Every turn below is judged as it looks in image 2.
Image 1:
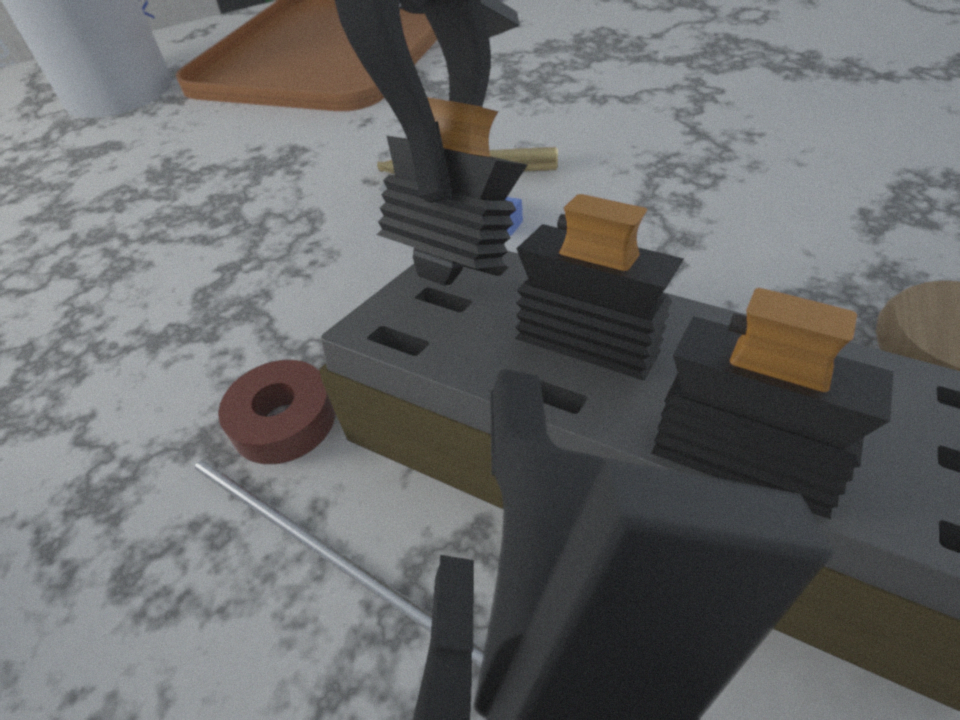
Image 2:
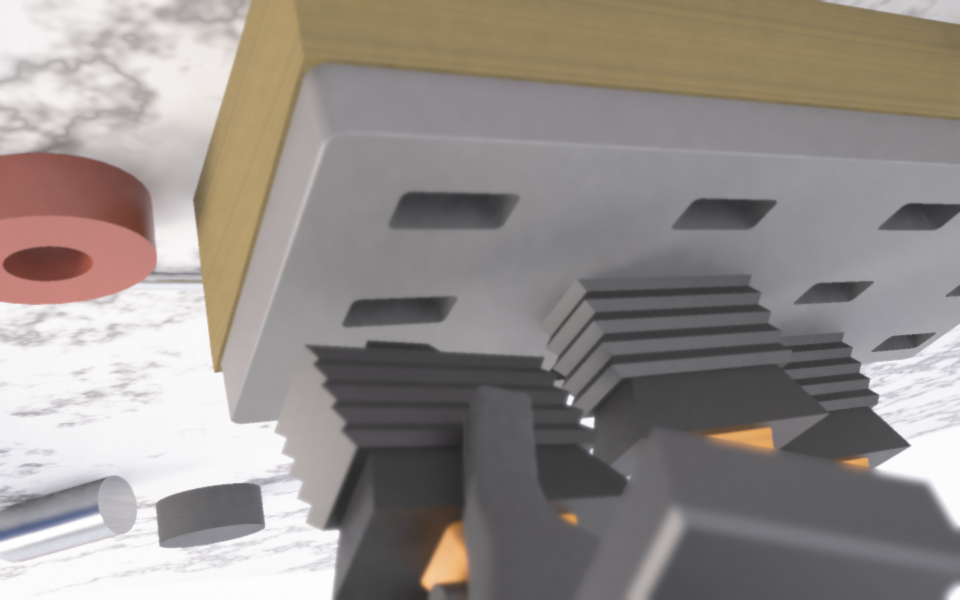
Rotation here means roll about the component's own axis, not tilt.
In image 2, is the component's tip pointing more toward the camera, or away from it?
away
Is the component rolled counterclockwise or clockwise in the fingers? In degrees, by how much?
8.2 degrees clockwise
